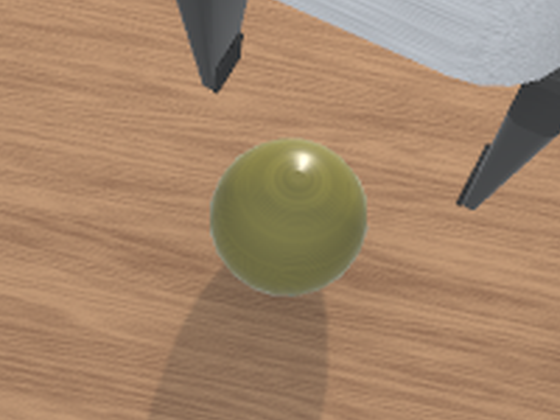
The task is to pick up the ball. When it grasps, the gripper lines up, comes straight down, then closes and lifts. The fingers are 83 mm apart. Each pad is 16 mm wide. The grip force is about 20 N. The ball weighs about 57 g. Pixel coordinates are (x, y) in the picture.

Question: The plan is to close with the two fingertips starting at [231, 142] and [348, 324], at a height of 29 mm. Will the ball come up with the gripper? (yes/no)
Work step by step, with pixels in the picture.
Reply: Way in: clear.
The fingers overlap it by 28 mm from their tips.
Width at the pads: 56 mm
Once gripped, the pads press on it about 5° from head-on.
Weight: about 57 g
Center of mass: [288, 217], 3 mm horizontally from the middle of where it's gripped
The pads can hold that.
Answer: yes
